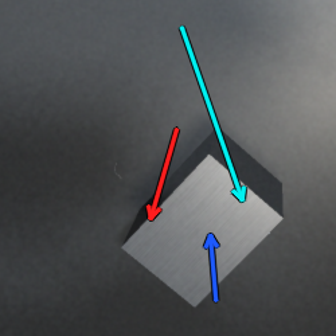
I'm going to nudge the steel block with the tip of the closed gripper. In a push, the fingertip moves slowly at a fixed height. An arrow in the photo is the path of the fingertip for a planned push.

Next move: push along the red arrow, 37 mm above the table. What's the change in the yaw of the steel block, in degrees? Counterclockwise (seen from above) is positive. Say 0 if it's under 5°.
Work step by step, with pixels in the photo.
The push goes from (176, 129) to (150, 218).
In the photo, it goes mostly down.
The center of mass is at (206, 213). Projected to the push's height, it's at (202, 228).
The push's line passes left of the center of mass.
Pushing down, left of the center of mass, turns it counterclockwise.
Answer: 12
